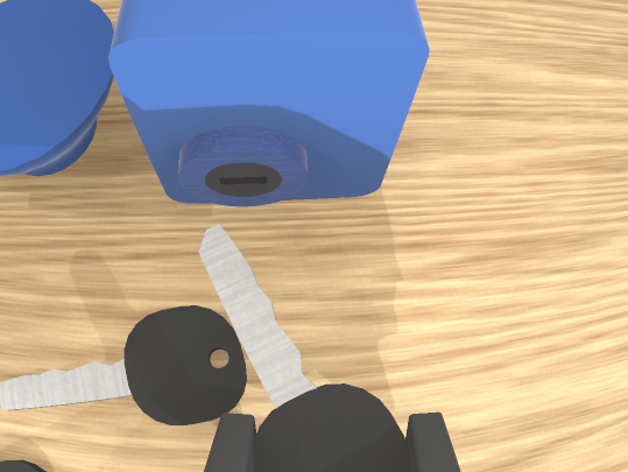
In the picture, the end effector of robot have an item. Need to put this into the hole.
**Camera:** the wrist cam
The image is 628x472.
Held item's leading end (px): (213, 228)
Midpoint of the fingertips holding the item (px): (331, 447)
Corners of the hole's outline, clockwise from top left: (218, 178), (266, 176), (267, 183), (220, 184)
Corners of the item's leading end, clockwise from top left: (206, 229), (218, 223), (220, 227), (208, 232)
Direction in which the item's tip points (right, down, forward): [-0.47, -0.80, 0.37]
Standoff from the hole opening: 9.2 mm
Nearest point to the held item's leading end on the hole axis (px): (244, 228)
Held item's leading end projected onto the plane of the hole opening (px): (214, 180)

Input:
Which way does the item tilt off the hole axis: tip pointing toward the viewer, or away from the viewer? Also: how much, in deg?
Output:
Toward, 2°

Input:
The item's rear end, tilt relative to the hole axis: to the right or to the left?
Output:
Right

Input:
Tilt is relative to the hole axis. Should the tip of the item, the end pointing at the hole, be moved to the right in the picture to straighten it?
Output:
Yes
